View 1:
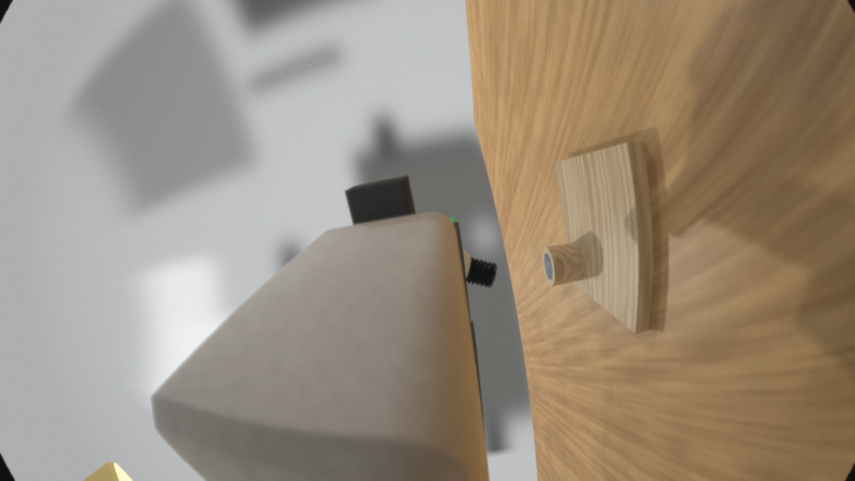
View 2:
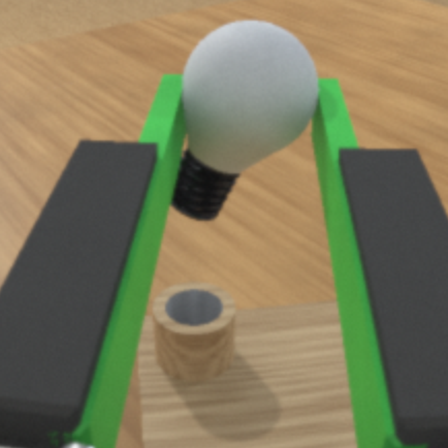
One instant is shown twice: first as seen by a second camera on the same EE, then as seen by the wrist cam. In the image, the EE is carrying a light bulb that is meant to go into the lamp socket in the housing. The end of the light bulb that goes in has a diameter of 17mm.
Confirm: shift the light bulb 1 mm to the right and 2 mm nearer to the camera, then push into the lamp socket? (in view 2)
No. Swing the light bulb's rear end 24° to the left, pivoting on its leading end. Then make that move, and slide it straight in.
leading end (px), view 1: (492, 275)
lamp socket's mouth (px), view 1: (548, 266)
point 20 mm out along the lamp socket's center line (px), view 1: (518, 272)
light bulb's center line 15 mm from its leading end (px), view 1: (469, 270)
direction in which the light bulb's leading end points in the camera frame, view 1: [0.97, 0.25, 0.00]
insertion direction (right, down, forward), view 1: [0.98, -0.16, -0.10]
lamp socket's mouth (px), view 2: (194, 307)
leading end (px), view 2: (190, 203)
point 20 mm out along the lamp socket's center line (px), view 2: (193, 254)
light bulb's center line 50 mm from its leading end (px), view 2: (270, 49)
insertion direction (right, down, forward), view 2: [0.00, 0.94, 0.35]
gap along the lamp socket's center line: 36 mm
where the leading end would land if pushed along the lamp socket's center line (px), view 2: (192, 302)
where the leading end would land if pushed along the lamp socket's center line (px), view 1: (547, 266)
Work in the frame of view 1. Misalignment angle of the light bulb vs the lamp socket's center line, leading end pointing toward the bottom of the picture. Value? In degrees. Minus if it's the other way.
23
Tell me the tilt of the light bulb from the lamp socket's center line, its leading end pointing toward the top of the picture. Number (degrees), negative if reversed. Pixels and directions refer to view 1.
-23
